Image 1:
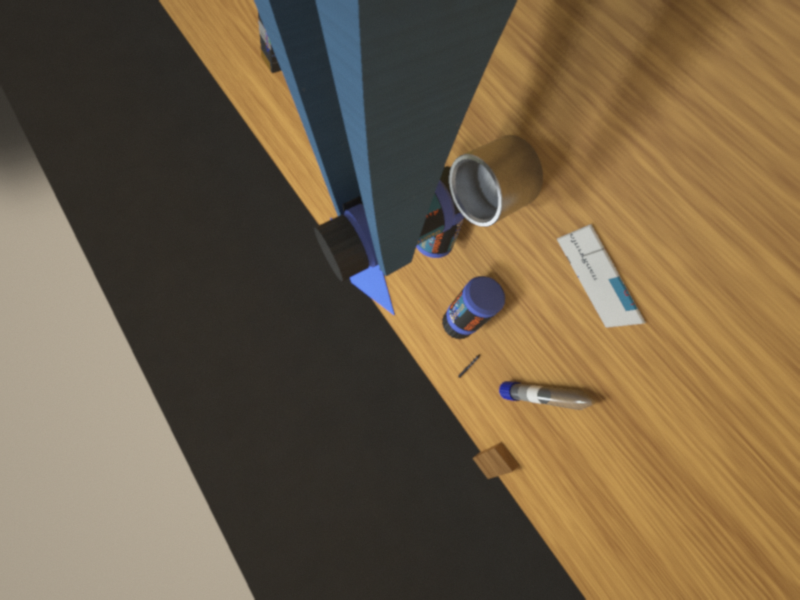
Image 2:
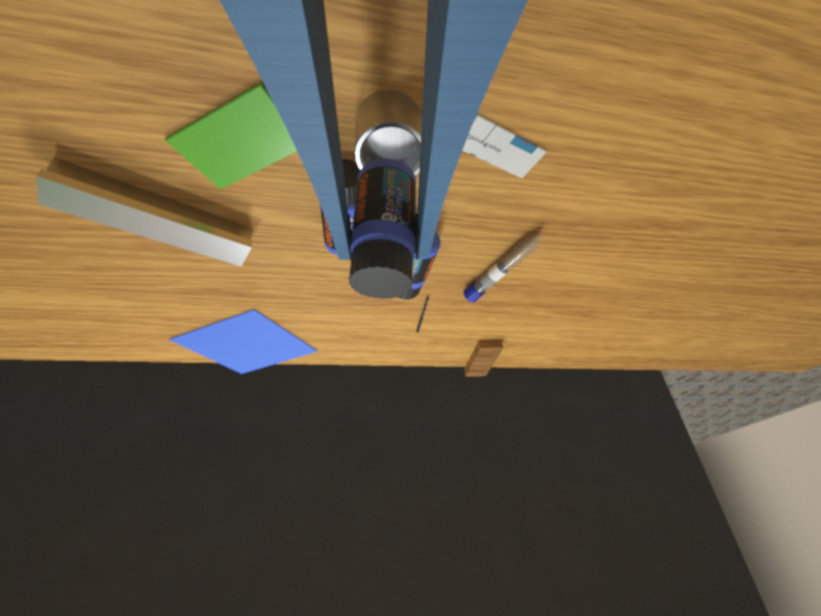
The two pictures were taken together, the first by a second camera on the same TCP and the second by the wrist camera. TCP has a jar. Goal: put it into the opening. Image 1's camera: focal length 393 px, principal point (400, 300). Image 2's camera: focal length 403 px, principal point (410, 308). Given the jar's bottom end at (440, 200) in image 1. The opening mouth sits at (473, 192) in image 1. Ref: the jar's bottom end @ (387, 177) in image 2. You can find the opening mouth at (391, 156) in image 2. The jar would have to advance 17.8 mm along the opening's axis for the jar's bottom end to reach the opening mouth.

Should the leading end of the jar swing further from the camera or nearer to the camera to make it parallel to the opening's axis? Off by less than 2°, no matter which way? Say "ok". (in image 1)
further
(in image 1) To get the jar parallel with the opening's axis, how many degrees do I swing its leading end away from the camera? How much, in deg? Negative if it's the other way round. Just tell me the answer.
8.3
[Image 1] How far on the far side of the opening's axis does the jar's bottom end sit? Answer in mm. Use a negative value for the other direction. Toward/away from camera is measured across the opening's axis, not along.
-0.5
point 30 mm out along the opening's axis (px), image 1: (420, 219)
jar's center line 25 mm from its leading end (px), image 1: (389, 225)
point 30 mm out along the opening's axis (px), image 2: (394, 201)
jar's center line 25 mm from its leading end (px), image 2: (384, 224)
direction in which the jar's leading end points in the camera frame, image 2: [0.02, -0.89, 0.45]
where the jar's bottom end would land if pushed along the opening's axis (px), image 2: (385, 151)
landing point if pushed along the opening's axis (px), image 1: (471, 184)
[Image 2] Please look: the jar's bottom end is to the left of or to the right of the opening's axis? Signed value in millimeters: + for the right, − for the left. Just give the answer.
-2.3
